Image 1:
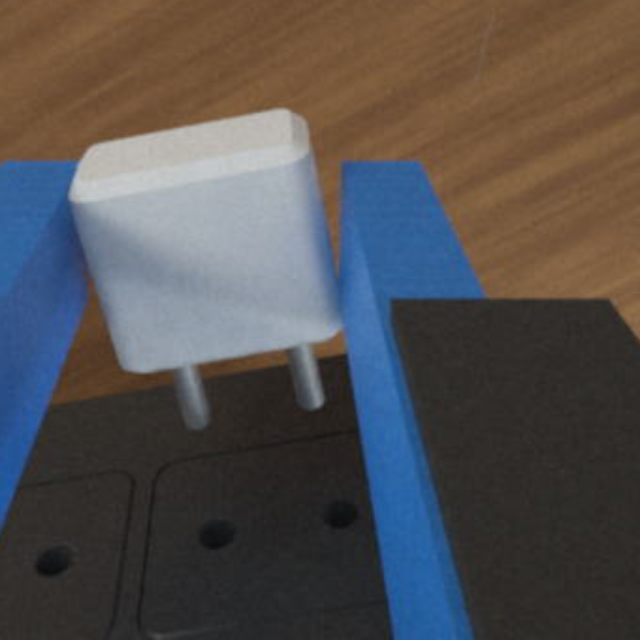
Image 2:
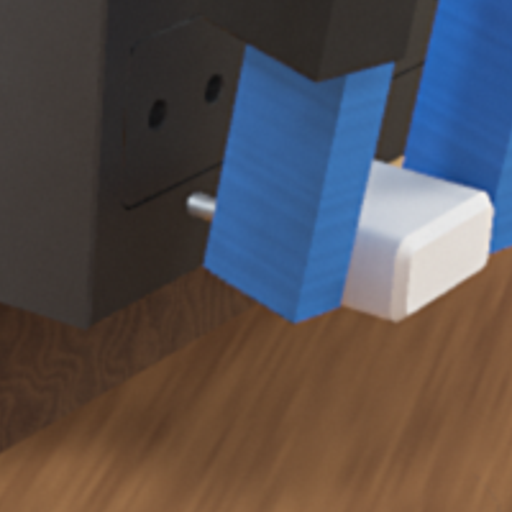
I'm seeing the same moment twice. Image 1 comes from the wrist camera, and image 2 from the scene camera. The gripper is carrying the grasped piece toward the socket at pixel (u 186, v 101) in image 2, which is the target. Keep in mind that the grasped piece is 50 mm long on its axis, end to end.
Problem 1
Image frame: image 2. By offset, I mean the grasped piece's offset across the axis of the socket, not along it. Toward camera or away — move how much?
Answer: 8.5 mm toward the camera.
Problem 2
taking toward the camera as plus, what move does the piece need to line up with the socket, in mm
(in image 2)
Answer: +8.5 mm
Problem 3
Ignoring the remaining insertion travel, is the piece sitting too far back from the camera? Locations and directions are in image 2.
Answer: Yes.
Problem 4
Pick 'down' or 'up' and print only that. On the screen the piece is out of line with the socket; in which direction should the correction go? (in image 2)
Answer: up
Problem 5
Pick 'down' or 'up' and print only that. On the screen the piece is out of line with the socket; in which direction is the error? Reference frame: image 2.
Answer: down
